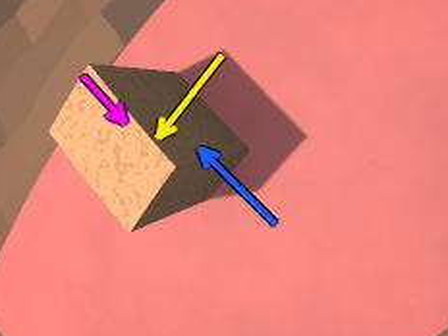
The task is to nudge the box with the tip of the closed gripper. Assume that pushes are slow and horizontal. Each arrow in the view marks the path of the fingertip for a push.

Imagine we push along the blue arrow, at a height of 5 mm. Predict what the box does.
It slides along with almost no turn.
